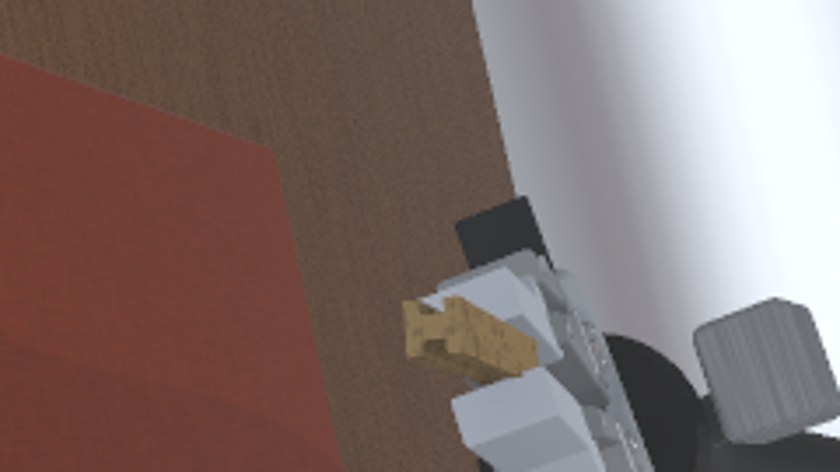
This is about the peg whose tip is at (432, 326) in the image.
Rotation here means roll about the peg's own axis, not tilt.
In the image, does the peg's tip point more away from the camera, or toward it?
Toward
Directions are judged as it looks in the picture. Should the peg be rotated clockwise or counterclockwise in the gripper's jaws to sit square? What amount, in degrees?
Counterclockwise, 15°
